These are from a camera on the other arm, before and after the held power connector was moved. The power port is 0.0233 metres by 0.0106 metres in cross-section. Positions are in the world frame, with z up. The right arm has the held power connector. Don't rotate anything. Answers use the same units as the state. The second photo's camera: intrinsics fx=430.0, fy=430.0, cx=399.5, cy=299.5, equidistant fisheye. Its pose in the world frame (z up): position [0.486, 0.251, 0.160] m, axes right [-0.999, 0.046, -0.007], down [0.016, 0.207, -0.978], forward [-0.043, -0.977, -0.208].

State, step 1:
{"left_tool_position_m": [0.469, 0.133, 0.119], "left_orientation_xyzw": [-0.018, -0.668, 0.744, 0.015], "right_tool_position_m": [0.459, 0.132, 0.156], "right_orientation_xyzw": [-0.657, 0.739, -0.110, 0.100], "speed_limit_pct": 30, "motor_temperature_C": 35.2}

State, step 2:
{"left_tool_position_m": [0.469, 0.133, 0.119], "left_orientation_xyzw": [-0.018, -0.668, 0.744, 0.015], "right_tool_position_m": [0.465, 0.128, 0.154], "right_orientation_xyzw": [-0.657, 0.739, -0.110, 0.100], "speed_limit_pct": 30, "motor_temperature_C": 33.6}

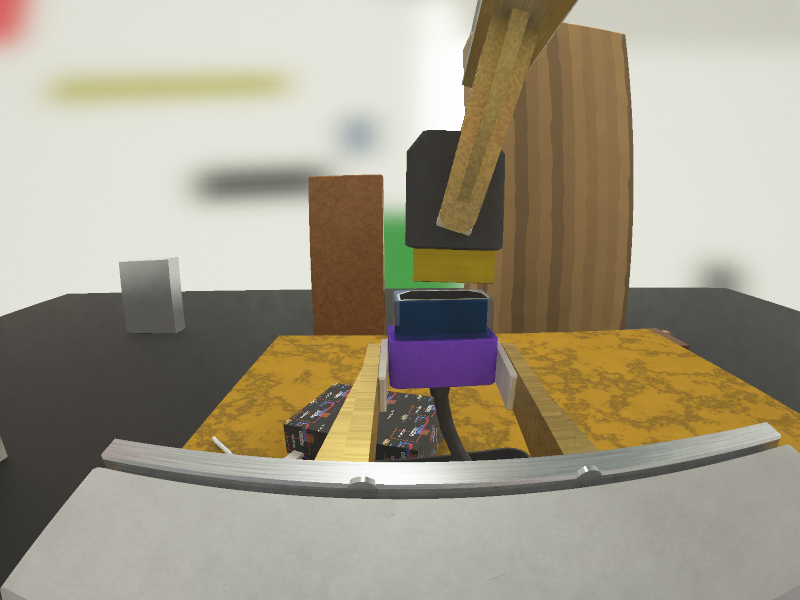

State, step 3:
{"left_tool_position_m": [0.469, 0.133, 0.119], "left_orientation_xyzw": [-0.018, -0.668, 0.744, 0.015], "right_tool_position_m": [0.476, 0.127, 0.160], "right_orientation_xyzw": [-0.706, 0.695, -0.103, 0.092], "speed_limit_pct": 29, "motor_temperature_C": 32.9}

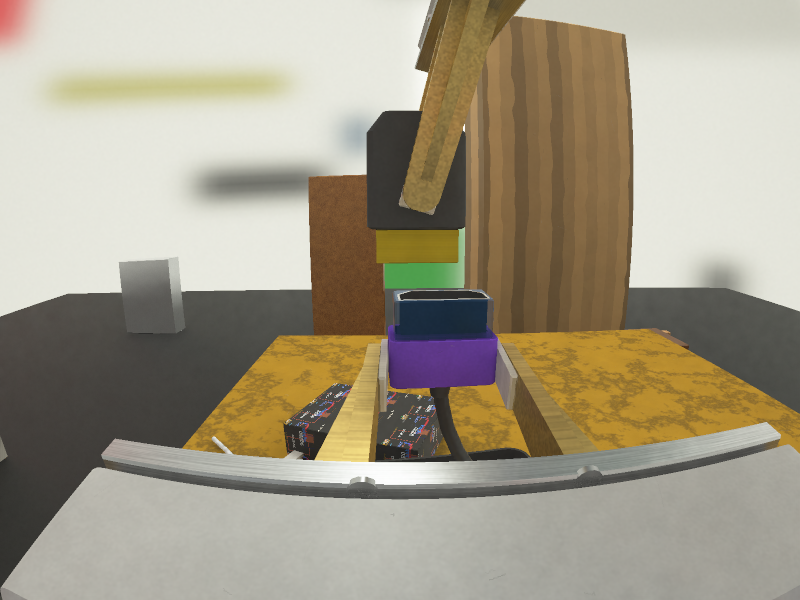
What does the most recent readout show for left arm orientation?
[-0.018, -0.668, 0.744, 0.015]
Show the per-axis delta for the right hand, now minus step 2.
[0.011, -0.001, 0.006]
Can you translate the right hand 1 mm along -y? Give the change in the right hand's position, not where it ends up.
[0.000, -0.001, 0.000]
